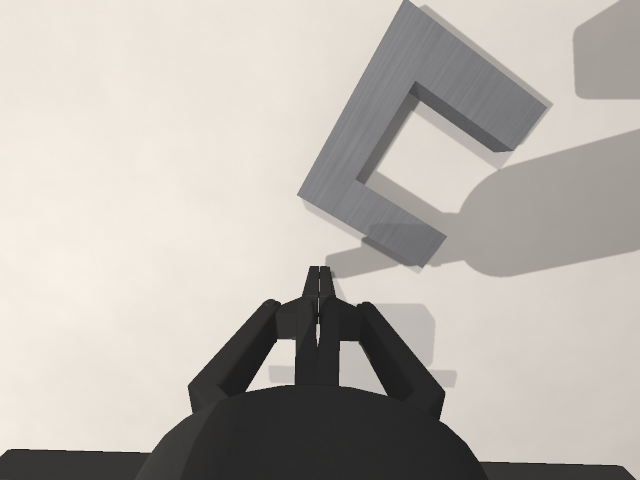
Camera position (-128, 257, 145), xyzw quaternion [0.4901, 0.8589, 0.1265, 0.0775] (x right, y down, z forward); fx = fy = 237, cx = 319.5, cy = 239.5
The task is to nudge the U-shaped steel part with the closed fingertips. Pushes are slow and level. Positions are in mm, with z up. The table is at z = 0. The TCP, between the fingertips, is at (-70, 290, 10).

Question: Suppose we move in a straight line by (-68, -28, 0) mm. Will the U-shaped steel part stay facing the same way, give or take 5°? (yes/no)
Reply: no

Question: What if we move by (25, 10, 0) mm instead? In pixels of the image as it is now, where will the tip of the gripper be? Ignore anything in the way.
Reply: (313, 314)
